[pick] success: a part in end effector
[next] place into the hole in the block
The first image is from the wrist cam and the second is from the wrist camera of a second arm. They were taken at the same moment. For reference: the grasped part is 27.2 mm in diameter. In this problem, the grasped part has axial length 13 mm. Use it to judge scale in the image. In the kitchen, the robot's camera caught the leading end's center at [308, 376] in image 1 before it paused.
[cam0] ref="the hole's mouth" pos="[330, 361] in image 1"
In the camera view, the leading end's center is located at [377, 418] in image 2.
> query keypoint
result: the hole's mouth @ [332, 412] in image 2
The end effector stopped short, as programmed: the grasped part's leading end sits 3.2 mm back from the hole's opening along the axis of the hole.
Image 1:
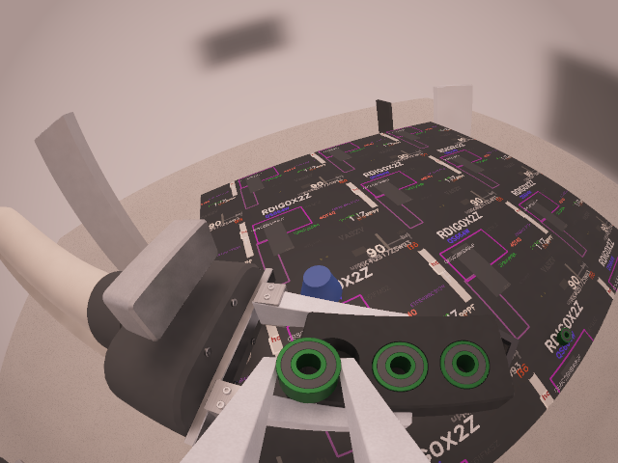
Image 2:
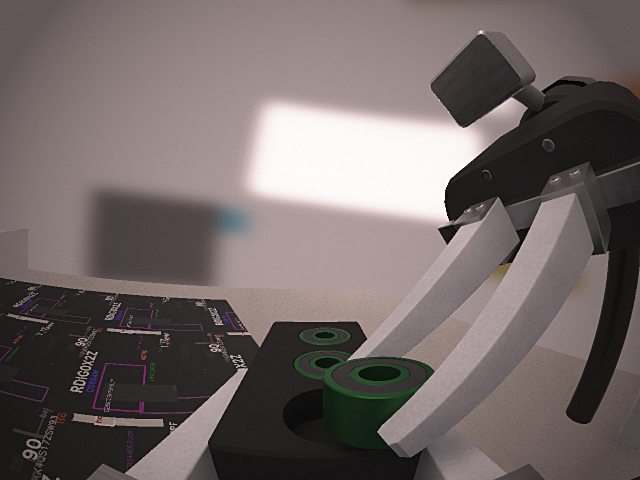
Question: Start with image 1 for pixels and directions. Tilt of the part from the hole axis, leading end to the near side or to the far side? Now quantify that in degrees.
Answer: far side, 1°
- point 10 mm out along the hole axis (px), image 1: [329, 351]
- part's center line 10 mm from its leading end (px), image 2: [379, 384]
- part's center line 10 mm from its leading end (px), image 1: [308, 366]
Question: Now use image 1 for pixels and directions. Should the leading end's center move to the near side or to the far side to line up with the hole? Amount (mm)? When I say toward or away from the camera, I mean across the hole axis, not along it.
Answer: far side, 7 mm
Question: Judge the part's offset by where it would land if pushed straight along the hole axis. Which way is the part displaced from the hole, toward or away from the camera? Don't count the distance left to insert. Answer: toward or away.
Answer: toward
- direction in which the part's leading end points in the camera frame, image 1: [0.00, 0.83, 0.56]
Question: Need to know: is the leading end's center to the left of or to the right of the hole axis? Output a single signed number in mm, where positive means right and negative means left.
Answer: -11
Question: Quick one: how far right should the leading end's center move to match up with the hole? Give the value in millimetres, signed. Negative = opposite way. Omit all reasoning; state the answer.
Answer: +11
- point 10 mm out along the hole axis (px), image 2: [333, 383]
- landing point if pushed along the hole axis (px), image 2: [376, 427]
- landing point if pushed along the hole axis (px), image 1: [309, 378]
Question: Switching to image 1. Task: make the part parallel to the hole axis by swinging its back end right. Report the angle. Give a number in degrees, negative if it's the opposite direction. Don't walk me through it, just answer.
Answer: -7
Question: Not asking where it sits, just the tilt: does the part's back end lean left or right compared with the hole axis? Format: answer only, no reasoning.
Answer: right
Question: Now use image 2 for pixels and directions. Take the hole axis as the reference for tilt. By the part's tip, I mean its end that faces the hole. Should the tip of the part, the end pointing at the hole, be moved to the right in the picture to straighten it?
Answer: No
